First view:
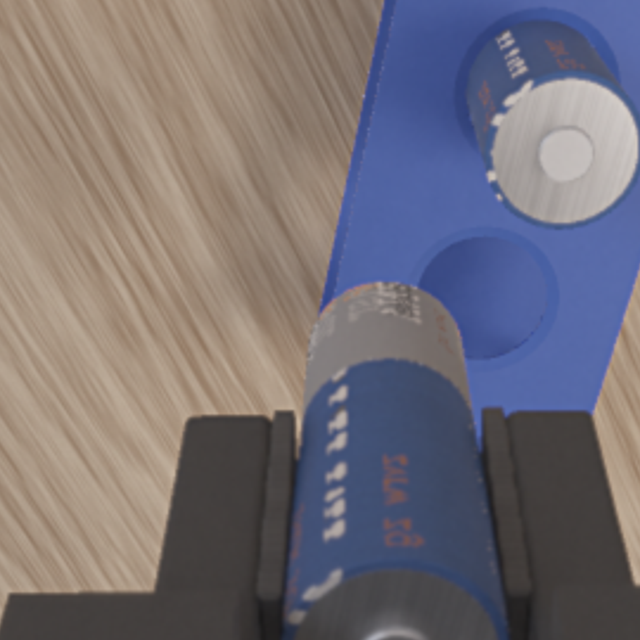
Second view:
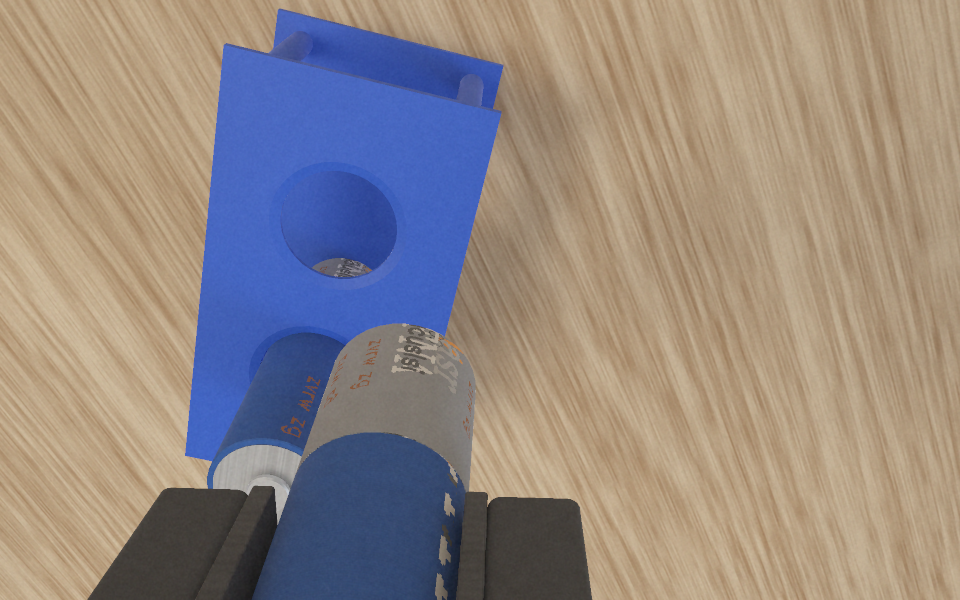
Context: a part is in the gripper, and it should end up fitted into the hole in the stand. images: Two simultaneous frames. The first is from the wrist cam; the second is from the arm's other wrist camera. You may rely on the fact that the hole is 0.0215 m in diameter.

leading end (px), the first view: (384, 353)
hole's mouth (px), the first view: (481, 301)
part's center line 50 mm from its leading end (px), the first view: (391, 544)
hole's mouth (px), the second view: (338, 228)
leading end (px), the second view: (404, 385)
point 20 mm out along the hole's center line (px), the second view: (315, 276)
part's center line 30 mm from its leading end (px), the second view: (374, 529)
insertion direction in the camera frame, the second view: [0.03, -0.46, 0.89]
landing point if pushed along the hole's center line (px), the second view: (427, 269)
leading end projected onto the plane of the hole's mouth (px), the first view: (381, 257)
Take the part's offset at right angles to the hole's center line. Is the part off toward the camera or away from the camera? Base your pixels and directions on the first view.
toward the camera
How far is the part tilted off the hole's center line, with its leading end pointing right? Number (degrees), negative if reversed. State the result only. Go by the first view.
0
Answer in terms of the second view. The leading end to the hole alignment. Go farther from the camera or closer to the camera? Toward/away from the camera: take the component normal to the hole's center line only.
closer
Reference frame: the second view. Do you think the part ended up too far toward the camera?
No
